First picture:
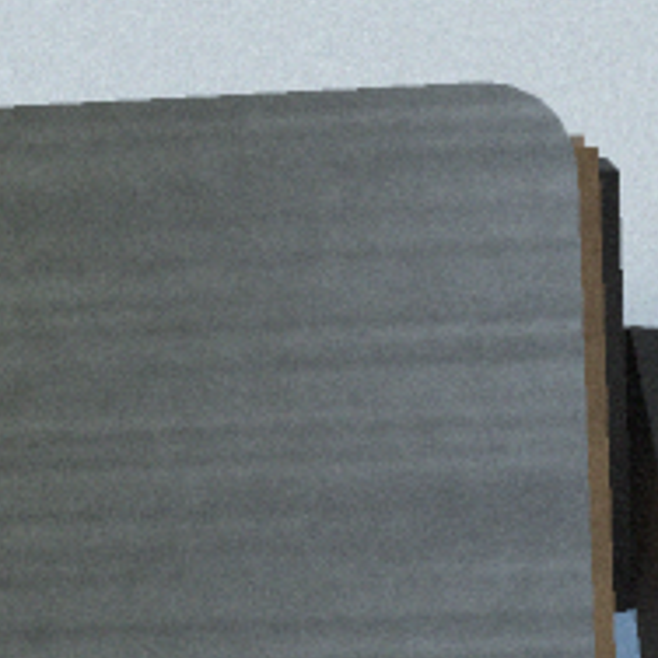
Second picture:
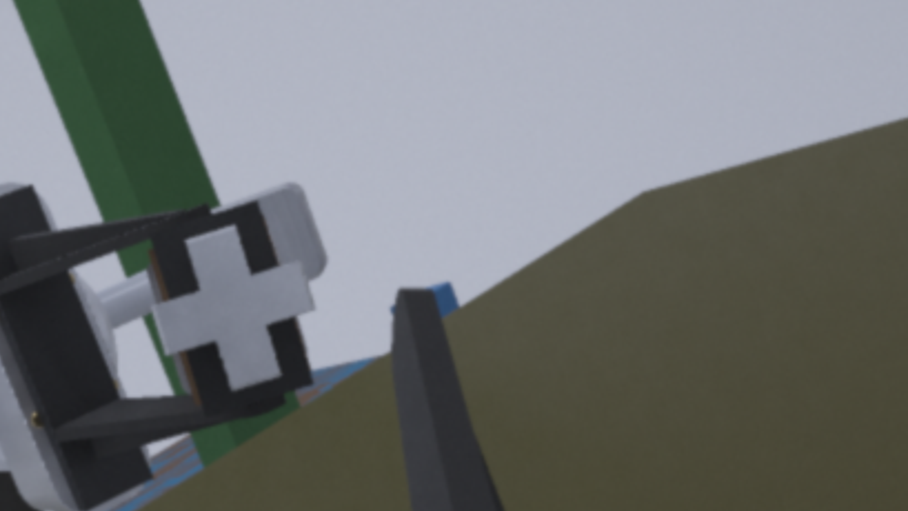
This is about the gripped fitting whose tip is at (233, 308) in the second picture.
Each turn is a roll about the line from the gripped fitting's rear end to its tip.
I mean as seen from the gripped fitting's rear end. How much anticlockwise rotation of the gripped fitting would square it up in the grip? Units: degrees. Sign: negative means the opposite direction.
-5
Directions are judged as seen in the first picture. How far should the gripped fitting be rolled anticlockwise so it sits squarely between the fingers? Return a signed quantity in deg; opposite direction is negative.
-5
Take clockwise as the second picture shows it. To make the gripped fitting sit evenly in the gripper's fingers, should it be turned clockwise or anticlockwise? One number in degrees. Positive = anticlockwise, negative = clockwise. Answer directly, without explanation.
+5
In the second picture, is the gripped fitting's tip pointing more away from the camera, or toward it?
toward
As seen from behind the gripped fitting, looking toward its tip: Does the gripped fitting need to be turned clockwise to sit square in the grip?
yes
